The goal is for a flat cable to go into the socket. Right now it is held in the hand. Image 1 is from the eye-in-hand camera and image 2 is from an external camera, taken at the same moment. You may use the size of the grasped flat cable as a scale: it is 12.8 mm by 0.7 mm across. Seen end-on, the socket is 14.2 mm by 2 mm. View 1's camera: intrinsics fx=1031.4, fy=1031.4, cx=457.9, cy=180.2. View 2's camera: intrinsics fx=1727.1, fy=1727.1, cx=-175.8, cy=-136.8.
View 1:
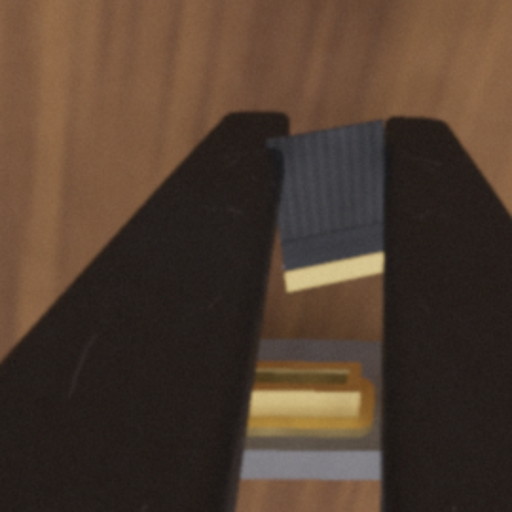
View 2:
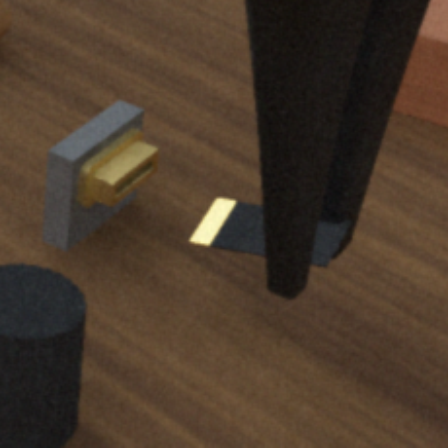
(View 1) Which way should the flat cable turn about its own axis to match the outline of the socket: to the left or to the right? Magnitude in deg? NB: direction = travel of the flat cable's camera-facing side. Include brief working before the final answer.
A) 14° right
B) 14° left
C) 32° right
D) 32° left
Across its tip, its midline runs from x=287, y=289 to x=386, y=268
Matched to the socket, that would run from x=286, y=279 to x=387, y=278
So it's rolled about 14° to the right
=> B

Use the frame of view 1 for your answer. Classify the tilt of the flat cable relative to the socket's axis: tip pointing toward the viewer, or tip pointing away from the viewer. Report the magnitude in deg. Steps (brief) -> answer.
If it were straight, the flat cable would be seen about 49° from end-on
It's seen about 36° from end-on
Its rear end leans 49 - 36 = 13° toward the viewer, so its tip points away from the viewer
=> 13° away

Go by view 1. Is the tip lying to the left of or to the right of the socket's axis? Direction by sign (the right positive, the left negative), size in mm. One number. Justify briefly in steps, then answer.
Tip at x=337, y=279, socket at x=295, y=376
Gap along the axis ≈ 18.6 mm
Pushed straight in, it lands at x=336, y=380
Its miss has a component of 40.4 px to the right
Scale that way ≈ 7.34 px/mm
Offset = 40.4 / 7.34 = 5.5 mm
=> 5.5

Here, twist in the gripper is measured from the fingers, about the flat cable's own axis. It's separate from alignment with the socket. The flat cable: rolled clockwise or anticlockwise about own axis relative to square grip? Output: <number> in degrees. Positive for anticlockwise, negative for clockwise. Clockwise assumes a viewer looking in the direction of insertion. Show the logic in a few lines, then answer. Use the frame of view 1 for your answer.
Across its tip, its midline runs from x=287, y=289 to x=386, y=268
Square in the fingers, that would run from x=286, y=279 to x=387, y=278
So it's rolled about 14° anticlockwise
=> 14

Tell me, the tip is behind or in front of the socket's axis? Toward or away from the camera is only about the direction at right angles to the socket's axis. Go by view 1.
in front

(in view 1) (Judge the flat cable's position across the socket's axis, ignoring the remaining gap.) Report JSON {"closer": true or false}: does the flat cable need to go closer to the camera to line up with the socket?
{"closer": false}

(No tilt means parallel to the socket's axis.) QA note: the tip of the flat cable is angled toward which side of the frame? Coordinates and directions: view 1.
Right

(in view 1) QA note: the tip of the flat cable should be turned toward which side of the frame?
Left
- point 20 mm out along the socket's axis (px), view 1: x=293, y=265
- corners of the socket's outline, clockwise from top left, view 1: x=244, y=370, x=347, y=371, x=347, y=382, x=242, y=381
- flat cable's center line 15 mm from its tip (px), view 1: x=331, y=203
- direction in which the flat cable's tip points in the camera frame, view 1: [-0.04, 0.66, 0.75]
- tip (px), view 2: x=204, y=220
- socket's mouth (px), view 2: x=135, y=177
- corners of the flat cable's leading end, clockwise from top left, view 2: x=217, y=198, x=218, y=200, x=190, y=243, x=189, y=241
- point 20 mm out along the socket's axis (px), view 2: x=224, y=214
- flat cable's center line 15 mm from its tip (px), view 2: x=276, y=233
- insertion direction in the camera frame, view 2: [-0.76, -0.25, 0.60]
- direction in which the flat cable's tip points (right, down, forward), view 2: [-0.77, -0.02, 0.64]
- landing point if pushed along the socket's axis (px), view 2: x=121, y=185

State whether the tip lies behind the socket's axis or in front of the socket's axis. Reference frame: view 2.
in front
